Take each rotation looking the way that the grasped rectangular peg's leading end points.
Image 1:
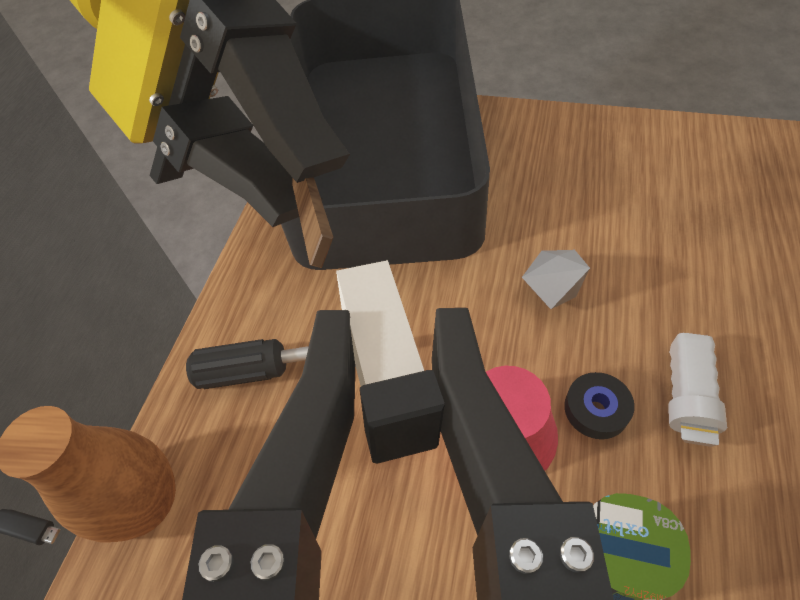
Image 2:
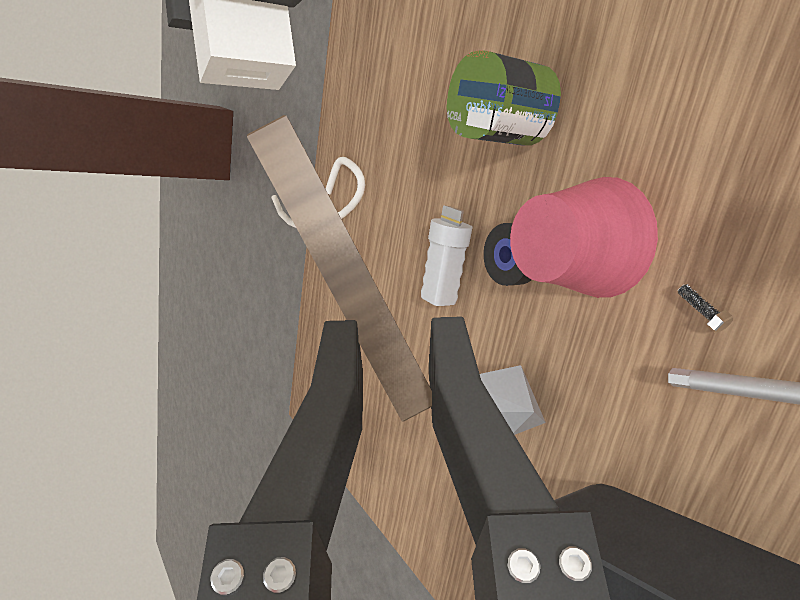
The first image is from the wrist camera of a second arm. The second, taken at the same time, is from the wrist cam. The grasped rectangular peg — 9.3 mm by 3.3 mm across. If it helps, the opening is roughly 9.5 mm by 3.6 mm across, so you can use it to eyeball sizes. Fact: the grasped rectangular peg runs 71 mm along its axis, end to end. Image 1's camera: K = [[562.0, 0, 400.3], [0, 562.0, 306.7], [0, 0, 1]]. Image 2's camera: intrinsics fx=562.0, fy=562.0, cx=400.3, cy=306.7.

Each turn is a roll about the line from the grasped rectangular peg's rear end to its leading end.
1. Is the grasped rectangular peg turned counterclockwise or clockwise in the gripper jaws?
clockwise
